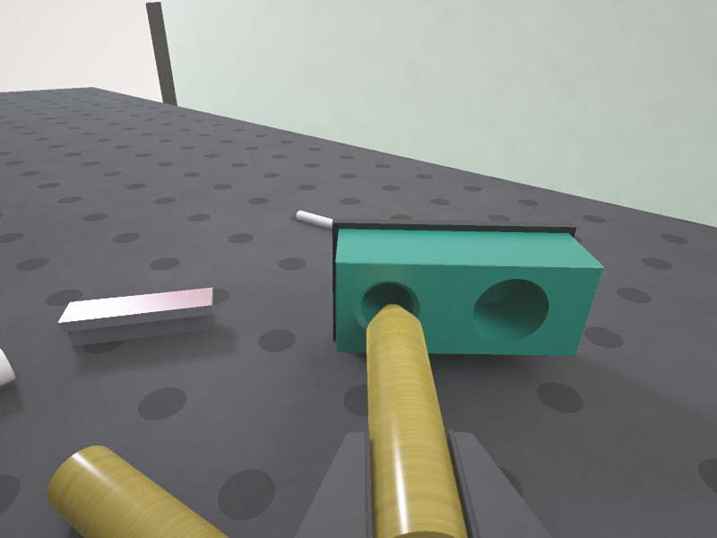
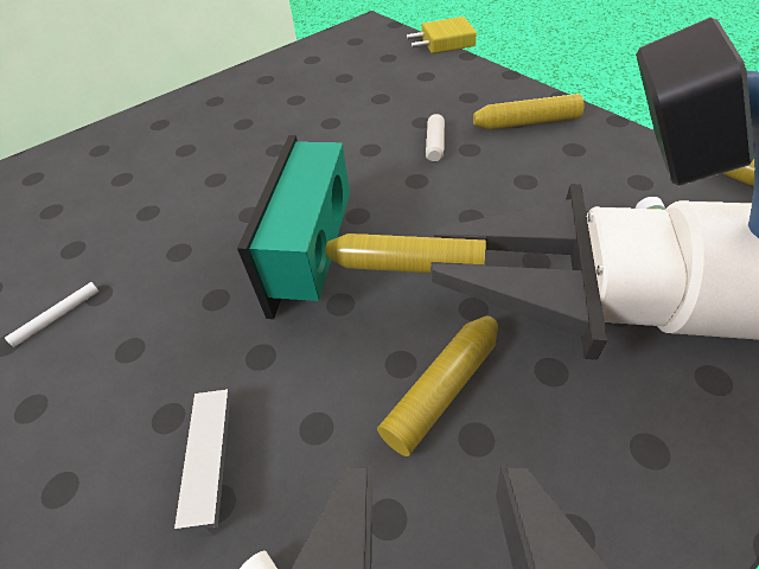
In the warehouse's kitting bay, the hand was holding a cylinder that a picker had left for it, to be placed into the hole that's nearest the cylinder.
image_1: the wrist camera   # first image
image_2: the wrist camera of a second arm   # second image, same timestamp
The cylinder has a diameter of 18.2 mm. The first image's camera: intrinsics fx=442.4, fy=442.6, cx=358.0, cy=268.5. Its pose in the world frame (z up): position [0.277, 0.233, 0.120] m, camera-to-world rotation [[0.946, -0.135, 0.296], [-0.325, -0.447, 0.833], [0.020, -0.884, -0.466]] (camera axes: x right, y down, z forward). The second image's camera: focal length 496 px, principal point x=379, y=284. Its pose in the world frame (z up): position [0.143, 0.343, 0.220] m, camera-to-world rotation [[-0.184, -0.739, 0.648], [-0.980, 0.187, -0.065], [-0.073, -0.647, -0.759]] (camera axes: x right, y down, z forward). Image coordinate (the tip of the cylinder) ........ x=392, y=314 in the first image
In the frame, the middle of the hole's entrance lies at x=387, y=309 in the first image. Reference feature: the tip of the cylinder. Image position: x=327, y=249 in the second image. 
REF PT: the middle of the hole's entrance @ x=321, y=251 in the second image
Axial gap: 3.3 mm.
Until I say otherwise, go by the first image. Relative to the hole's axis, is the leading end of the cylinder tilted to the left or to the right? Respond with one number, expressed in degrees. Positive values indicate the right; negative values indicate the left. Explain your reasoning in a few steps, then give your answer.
Leading end at x=392, y=314
50 mm back along its center line: x=405, y=429
If it were straight, that would be at x=405, y=429
The difference has a component of 0.0 px to the left
At about 4.11 px/mm, that's 0.0 / 4.11 = 0.0 mm
Its tail end leans asin(0.0 / 50) = 0° that way
So: 0
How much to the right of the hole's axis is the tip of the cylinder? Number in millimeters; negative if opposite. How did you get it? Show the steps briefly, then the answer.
Leading end at x=392, y=314, hole at x=387, y=309
Gap along the axis ≈ 3.3 mm
Pushed straight in, it lands at x=391, y=309
Its miss has a component of 4.2 px to the right
Scale that way ≈ 2.86 px/mm
Offset = 4.2 / 2.86 = 1.5 mm
So: 1.5
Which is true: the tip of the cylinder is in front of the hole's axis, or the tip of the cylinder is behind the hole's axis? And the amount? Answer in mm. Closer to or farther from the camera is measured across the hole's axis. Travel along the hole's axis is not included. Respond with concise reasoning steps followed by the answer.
The first image: leading end at x=392, y=314, hole at x=387, y=309
The second image: leading end at x=327, y=249, hole at x=321, y=251
Let g be the gap along the axis, d the offset away from the first image's camera, and s the offset to the right in the first image
s ≈ 1.5 mm
In the first image it looks 2.0 mm out along the axis: 0.55 g + 0.84 d - 0.01 s = 2.0
In the second image it looks 3.4 mm out along the axis: 0.96 g + 0.22 d + 0.15 s = 3.4
Solving: g = 3.2 mm, d = 0.3 mm
So: Behind, 0.3 mm
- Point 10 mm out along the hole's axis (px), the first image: x=389, y=326
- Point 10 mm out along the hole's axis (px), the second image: x=339, y=252
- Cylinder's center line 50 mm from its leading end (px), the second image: x=422, y=254
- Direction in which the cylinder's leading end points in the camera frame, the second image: [-0.99, -0.06, 0.15]
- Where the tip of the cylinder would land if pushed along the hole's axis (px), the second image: x=321, y=249
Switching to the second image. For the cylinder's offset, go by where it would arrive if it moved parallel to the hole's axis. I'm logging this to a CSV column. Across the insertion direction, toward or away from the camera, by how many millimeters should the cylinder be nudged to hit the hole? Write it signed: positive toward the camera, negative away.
1.0
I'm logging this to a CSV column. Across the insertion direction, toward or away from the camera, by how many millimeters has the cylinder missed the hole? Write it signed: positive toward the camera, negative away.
-1.0
